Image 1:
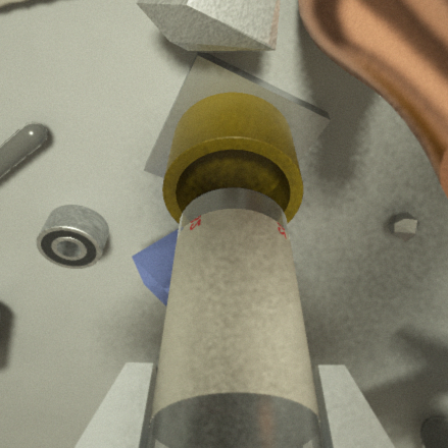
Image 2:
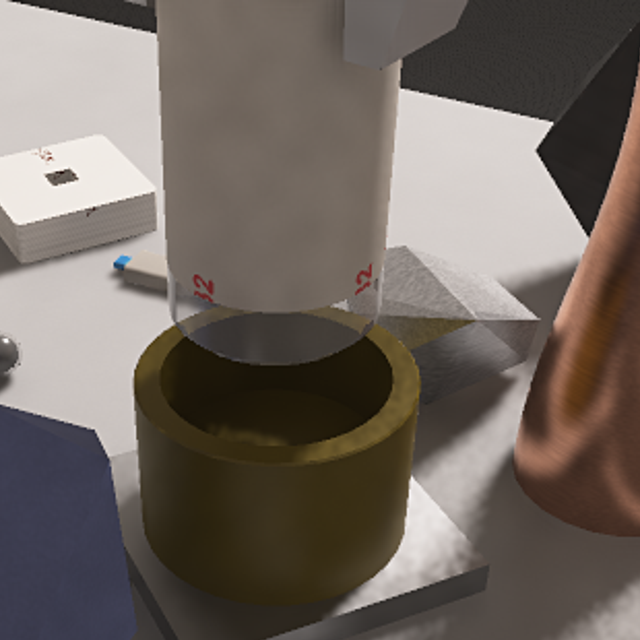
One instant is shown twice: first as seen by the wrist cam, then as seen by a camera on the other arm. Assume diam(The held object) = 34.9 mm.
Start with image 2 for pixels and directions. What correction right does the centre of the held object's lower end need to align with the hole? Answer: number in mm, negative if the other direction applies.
0.5
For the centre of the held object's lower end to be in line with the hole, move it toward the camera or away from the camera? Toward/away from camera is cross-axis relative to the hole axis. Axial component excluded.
away
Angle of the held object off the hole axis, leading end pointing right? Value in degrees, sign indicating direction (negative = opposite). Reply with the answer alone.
0
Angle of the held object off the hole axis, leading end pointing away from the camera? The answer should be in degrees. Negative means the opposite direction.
0
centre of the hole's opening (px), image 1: (233,196)
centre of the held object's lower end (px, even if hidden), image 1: (233,224)
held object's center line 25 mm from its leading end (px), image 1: (233,289)
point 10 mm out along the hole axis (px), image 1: (233,216)
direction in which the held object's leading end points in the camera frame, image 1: [-0.01, -0.61, 0.79]
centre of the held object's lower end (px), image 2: (273,312)
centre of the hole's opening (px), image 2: (275,374)
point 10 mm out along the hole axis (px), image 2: (276,325)
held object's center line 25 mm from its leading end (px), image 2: (276,174)
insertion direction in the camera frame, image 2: [0.04, 0.76, 0.65]
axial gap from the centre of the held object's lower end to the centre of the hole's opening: 13.0 mm
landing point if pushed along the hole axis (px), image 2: (272,376)
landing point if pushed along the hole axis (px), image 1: (233,198)
